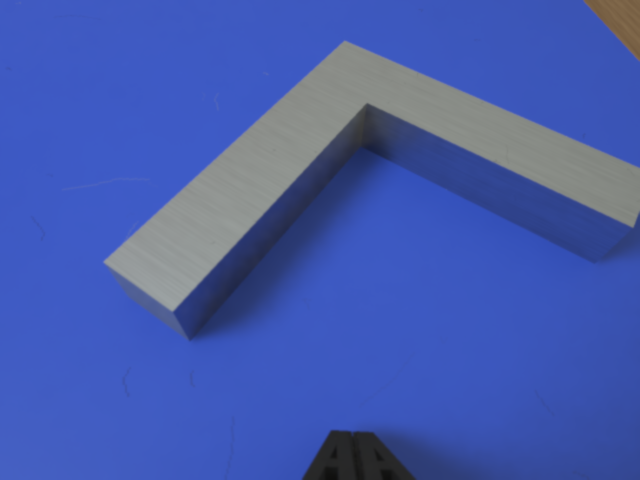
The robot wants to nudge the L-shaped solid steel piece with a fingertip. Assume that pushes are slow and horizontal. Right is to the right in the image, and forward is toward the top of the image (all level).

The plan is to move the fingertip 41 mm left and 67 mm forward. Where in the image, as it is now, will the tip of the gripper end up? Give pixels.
(212, 211)

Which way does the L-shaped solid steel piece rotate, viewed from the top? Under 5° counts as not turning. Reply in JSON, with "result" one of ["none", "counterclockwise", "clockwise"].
{"result": "clockwise"}
